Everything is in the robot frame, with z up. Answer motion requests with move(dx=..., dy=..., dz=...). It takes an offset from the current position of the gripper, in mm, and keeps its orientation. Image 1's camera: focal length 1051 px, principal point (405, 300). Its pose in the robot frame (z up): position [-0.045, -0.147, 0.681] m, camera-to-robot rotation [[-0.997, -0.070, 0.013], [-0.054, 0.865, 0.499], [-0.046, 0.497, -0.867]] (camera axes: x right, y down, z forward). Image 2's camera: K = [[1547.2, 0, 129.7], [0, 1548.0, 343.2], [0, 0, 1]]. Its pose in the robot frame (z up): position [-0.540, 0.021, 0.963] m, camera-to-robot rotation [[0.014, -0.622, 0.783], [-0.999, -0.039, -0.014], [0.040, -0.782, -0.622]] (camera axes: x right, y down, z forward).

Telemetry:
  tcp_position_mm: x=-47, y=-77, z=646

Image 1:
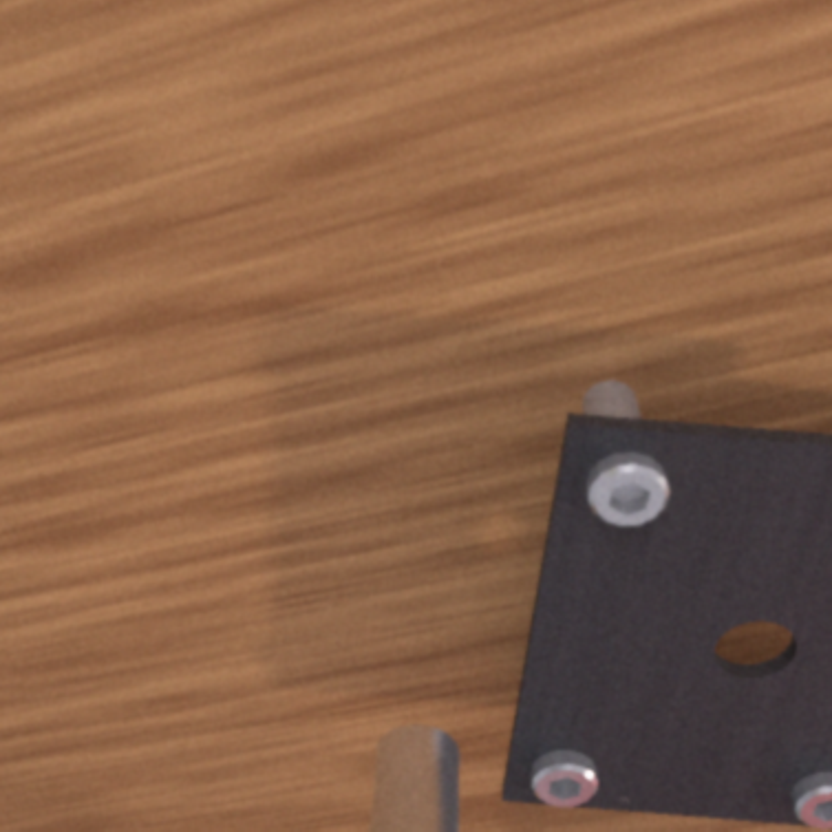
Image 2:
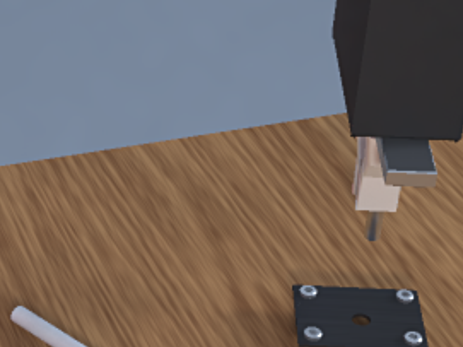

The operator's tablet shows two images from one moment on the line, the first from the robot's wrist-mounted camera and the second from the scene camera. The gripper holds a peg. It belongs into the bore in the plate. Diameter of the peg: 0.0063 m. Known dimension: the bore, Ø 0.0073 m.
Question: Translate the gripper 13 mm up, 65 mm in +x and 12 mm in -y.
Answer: move(dx=65, dy=-12, dz=13)

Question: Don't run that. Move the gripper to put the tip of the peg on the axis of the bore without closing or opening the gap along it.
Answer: move(dx=-30, dy=5, dz=0)
